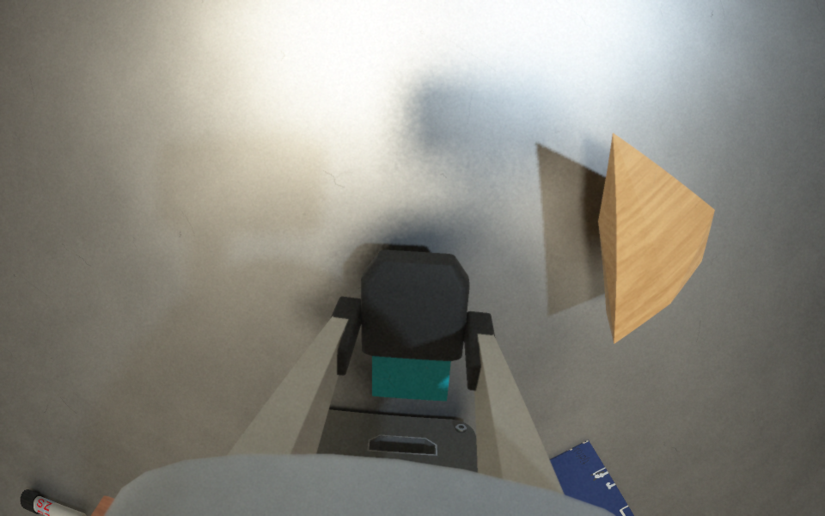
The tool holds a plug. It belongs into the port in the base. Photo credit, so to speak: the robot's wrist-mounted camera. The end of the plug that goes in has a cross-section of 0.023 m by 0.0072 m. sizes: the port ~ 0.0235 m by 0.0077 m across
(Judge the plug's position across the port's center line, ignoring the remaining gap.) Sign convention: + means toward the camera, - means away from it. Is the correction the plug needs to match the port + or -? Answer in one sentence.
The correction is -.

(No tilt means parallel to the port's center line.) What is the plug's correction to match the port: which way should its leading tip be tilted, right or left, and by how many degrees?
Left, 3 degrees

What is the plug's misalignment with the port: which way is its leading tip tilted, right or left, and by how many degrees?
Right, 3 degrees

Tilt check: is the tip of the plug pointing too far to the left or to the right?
right

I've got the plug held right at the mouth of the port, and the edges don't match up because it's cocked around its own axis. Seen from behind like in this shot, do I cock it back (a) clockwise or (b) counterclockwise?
b

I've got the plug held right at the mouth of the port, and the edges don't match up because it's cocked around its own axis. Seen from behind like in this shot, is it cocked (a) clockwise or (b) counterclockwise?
a

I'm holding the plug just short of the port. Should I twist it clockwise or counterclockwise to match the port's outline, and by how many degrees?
Counterclockwise, 4 degrees.
